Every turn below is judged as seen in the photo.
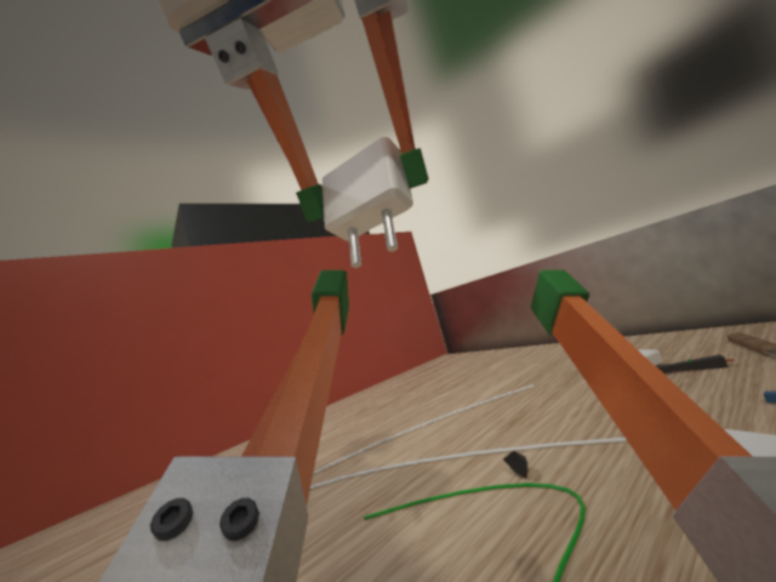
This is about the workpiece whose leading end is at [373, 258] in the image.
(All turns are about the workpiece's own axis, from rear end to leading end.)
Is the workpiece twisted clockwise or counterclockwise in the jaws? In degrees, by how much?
Counterclockwise, 15°
